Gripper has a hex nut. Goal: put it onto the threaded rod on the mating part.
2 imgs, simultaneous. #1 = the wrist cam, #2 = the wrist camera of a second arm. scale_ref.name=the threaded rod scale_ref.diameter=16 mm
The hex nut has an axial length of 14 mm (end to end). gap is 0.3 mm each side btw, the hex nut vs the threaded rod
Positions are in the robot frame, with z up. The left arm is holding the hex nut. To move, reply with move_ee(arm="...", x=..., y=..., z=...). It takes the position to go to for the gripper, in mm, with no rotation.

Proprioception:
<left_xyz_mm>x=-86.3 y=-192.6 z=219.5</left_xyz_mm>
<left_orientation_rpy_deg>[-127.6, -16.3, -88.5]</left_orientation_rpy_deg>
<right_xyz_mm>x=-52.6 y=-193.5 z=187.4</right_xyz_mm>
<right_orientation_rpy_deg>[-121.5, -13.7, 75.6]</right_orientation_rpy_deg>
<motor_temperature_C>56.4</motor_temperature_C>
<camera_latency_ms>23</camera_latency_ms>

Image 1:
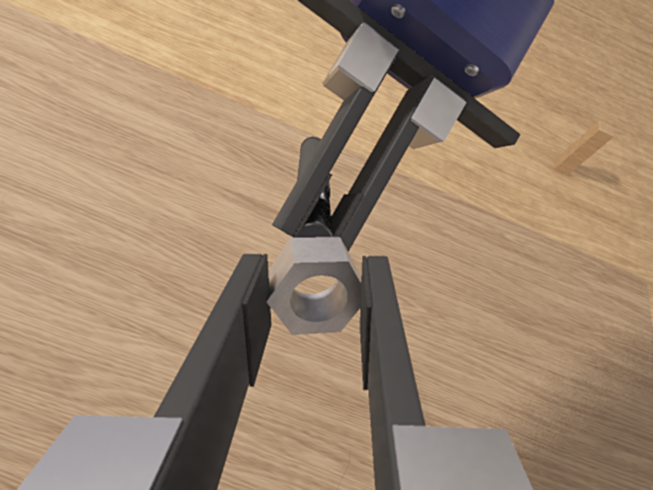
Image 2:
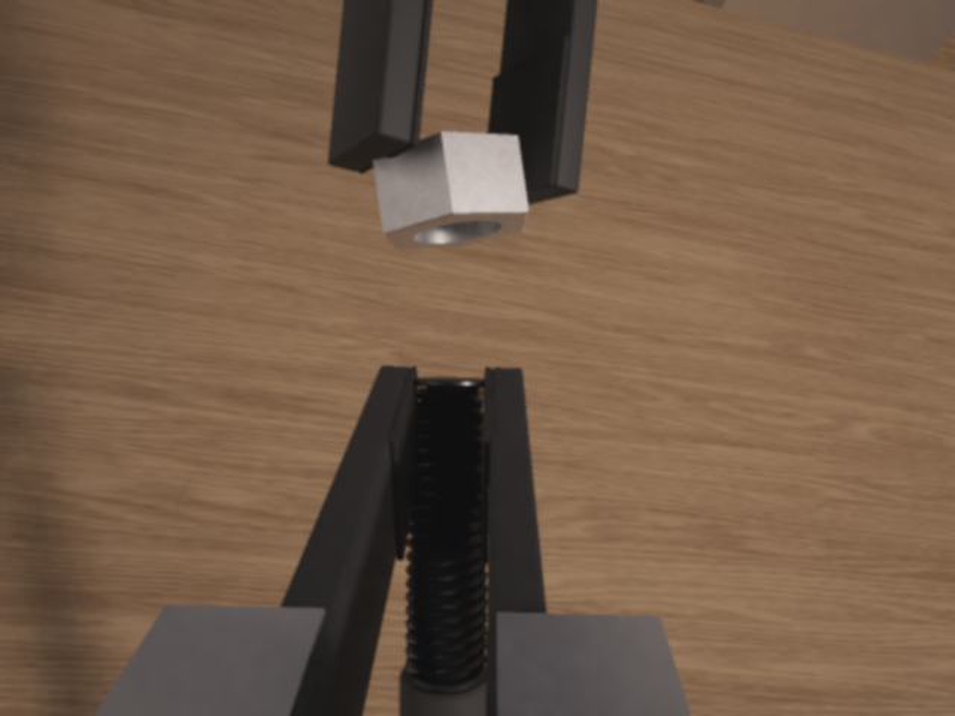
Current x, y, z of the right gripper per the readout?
x=-52.6 y=-193.5 z=187.4
